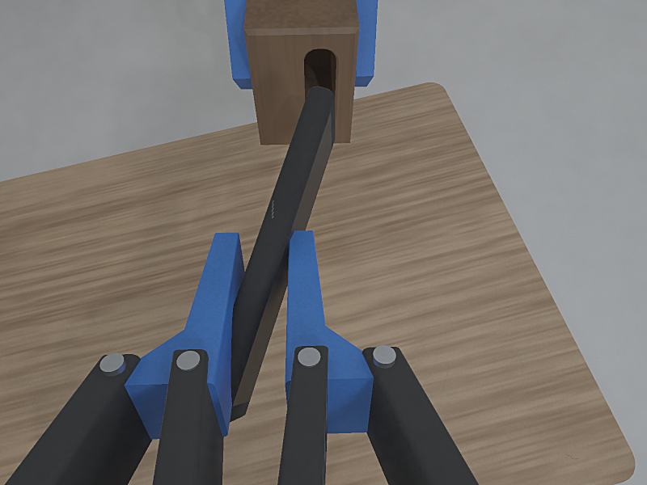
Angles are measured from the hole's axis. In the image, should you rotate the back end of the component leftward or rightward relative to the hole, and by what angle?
Rightward, 19°
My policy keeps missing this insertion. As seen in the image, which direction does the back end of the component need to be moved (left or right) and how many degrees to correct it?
Right, 19 degrees
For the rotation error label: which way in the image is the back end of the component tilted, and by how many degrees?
Left, 19°
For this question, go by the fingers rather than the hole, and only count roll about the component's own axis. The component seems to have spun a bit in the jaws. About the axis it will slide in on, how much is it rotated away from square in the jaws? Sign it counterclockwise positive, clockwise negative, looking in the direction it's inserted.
3°
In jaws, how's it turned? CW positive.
-3°
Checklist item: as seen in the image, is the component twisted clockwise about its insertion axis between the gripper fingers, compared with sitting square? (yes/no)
No
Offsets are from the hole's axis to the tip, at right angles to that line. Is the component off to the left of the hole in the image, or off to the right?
It's off to the right.
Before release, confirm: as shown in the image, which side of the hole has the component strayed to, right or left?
Right
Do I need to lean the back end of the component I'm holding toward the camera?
Yes.
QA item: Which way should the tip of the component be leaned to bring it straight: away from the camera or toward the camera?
The tip should be leaned 17° away from the camera.
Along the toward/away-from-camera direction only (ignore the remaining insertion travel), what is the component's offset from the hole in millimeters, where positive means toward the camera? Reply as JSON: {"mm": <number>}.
{"mm": 14.2}
